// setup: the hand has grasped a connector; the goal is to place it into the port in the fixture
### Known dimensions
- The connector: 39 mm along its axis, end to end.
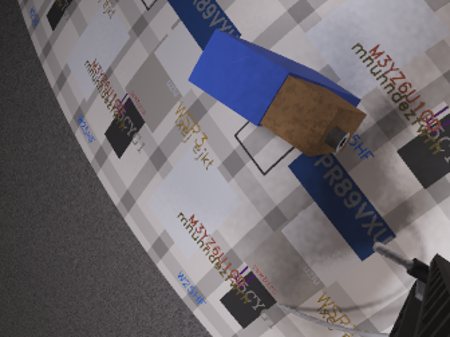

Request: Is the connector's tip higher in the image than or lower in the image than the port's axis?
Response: lower

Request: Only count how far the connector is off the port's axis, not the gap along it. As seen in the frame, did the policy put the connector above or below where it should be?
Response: Below

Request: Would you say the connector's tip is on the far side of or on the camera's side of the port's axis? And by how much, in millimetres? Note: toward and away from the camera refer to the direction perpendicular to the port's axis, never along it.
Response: Can't tell exactly from this view: somewhere between 3.0 mm to the camera's side and 7.0 mm to the far side. A closer look or another angle would help.
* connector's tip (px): [374, 245]
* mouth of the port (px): [342, 142]
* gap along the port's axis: 33.1 mm
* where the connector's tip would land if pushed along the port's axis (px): [305, 197]
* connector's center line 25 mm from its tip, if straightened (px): [427, 281]
